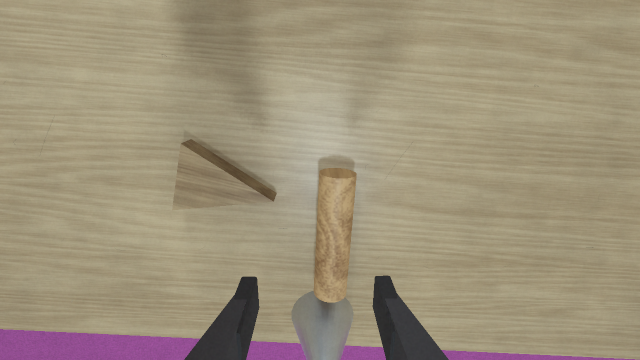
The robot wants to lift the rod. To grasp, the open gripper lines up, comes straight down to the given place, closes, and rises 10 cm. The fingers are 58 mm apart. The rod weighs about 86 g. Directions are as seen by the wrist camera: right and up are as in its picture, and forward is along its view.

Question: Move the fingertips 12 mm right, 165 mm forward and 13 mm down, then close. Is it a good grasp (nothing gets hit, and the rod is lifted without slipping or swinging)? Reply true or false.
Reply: true

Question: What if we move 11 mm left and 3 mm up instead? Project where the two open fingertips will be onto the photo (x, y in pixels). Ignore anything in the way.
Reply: (236, 286) and (351, 286)

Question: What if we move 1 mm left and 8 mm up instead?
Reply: (257, 277) and (372, 276)

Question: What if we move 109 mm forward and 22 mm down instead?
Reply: (284, 269) and (350, 269)

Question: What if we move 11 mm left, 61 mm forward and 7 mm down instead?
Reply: (260, 270) and (342, 269)
